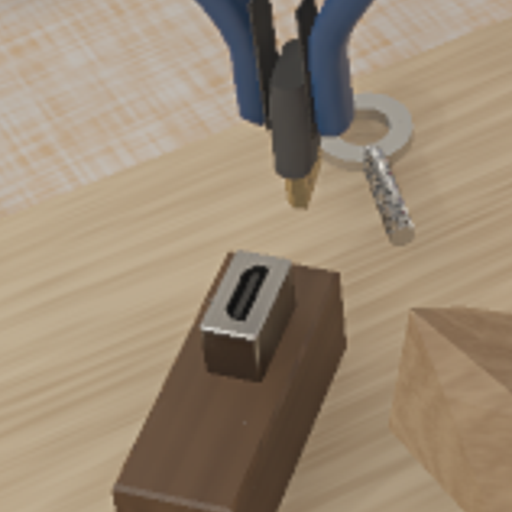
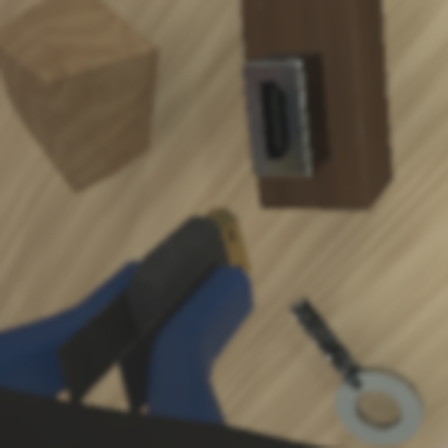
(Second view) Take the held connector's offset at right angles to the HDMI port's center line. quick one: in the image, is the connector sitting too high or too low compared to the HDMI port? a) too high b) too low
b

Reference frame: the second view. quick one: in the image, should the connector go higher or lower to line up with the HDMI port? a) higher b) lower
a

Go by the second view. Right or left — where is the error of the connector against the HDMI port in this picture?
Left

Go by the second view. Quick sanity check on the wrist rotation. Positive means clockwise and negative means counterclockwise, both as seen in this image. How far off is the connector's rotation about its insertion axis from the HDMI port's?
-6.9°

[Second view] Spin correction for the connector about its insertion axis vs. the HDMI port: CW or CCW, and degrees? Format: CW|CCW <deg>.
CW 6.9

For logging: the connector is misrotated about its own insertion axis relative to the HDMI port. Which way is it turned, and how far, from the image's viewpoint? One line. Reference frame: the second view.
counterclockwise 6.9 degrees
